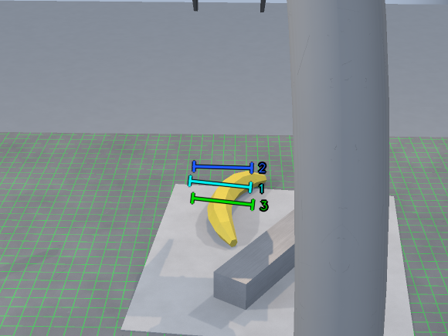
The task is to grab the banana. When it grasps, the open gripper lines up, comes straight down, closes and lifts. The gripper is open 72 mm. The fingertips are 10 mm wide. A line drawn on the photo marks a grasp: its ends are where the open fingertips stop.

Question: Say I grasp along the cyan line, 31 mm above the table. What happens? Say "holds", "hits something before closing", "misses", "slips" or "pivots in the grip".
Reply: misses
